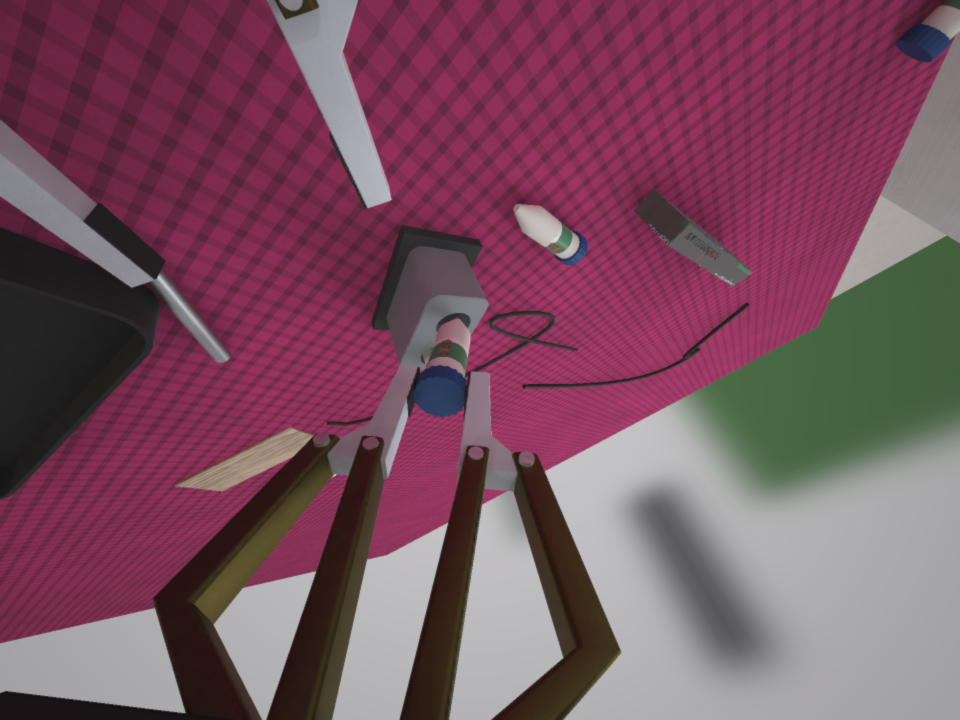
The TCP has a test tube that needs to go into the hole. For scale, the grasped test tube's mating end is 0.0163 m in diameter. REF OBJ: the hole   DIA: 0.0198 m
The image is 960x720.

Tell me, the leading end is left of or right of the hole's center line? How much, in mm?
right, 2.7 mm
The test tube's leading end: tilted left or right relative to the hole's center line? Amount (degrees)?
right, 17°
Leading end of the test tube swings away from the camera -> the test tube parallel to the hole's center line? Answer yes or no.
no
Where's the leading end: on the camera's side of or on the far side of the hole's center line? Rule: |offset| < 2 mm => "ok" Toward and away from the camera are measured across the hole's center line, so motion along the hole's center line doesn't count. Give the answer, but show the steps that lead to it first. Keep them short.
Leading end at (457, 321), hole at (453, 325)
Gap along the axis ≈ 4.2 mm
Pushed straight in, it lands at (455, 315)
Its miss has a component of 8.3 px towards the camera
Scale that way ≈ 1.15 px/mm
Offset = 8.3 / 1.15 = 7.2 mm
=> camera's side
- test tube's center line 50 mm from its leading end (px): (443, 381)
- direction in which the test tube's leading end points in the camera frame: [0.08, -0.57, 0.82]
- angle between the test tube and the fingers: 0°
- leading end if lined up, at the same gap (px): (455, 331)
